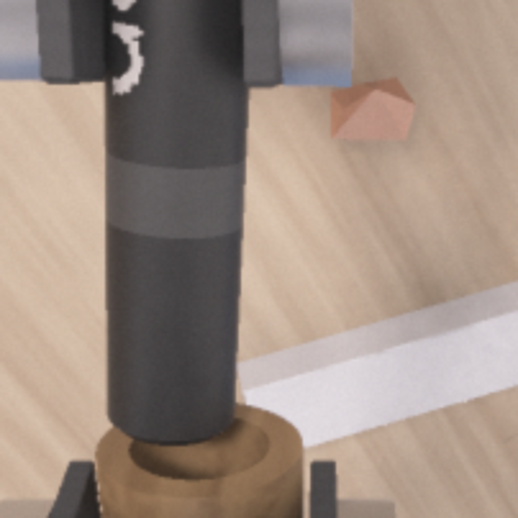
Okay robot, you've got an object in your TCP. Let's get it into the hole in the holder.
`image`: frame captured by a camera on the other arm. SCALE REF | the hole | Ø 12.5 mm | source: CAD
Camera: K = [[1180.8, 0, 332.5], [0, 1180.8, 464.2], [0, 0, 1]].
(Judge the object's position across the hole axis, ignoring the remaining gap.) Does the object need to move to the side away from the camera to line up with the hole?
No
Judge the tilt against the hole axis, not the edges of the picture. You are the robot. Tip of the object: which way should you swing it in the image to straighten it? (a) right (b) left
a
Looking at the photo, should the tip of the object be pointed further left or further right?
It should be pointed further right.
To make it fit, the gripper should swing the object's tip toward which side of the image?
Right
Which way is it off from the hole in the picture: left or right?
Left
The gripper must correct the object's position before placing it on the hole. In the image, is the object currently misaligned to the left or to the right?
To the left
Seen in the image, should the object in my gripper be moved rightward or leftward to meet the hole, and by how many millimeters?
Rightward, 2.4 mm
